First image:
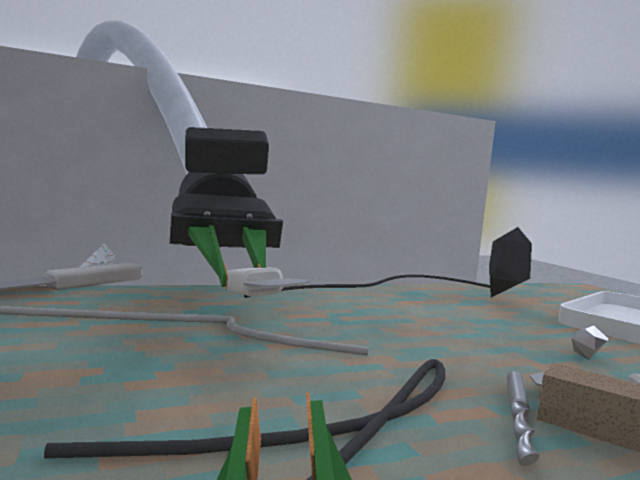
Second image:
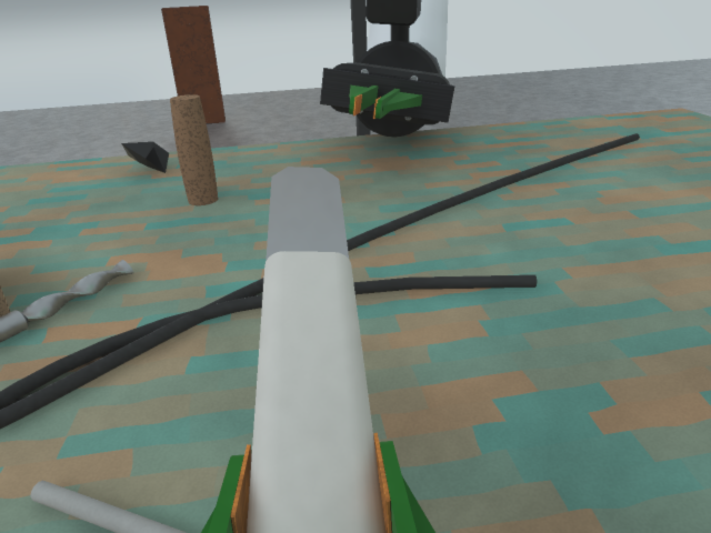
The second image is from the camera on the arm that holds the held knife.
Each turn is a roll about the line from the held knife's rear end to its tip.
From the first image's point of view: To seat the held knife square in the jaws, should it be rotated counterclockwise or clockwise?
clockwise
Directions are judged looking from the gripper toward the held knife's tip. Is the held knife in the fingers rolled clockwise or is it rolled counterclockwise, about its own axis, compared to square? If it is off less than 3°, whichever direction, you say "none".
clockwise
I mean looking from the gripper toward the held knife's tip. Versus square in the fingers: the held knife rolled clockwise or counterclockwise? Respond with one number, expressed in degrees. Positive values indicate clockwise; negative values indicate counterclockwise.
7
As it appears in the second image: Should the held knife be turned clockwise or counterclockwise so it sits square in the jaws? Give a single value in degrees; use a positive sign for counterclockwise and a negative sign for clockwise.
7
